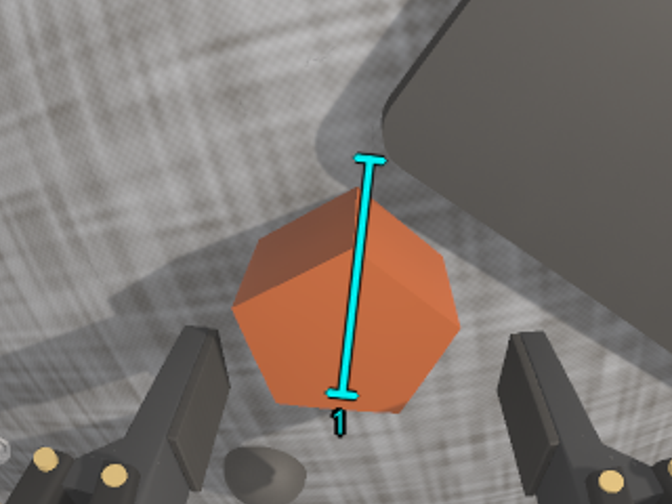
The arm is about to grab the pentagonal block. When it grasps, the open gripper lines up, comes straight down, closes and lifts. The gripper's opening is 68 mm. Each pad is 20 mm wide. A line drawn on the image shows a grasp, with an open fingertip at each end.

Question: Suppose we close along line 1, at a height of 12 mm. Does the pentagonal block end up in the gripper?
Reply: Yes.
